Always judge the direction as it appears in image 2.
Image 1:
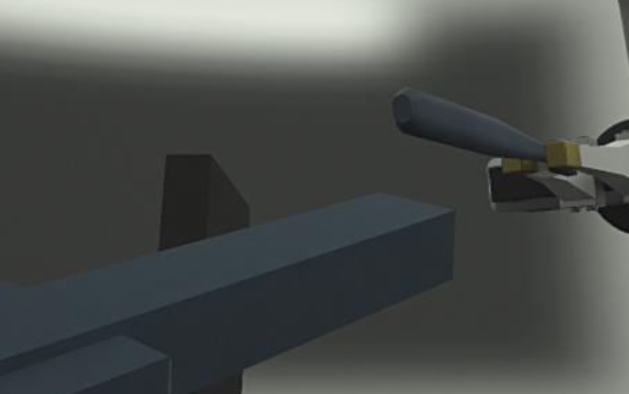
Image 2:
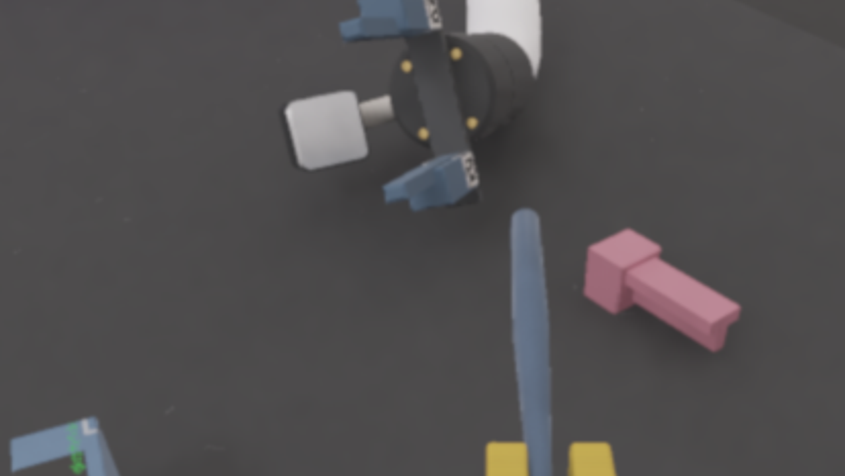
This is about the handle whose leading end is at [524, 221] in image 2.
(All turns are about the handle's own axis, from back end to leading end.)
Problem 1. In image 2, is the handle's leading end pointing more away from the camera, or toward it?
away
